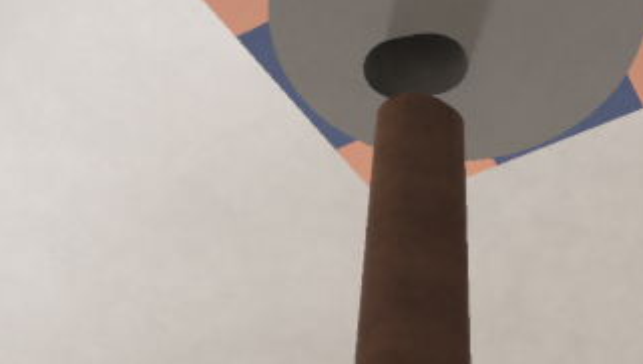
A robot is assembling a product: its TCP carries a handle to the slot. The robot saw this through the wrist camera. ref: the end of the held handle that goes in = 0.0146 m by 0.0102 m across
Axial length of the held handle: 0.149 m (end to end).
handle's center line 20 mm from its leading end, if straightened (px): (423, 197)
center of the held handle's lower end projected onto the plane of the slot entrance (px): (419, 77)
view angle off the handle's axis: 37°
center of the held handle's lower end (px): (420, 108)
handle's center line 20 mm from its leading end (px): (418, 190)
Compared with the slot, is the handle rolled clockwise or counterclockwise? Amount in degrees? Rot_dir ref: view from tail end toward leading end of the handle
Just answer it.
clockwise, 31°
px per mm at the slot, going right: 5.9
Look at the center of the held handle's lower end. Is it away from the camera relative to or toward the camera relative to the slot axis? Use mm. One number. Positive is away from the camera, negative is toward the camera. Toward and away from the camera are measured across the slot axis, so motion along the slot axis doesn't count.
+2
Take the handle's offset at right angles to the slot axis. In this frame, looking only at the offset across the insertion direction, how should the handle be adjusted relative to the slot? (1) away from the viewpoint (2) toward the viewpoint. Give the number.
2
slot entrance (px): (415, 67)
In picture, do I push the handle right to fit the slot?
No
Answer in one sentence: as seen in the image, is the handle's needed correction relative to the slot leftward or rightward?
Its needed correction is leftward.
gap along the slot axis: 8 mm
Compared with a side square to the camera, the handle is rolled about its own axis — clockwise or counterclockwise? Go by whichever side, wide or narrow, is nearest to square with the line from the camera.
clockwise
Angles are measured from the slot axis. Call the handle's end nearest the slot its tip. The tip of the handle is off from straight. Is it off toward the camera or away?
away
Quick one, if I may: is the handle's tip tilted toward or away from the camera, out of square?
Away
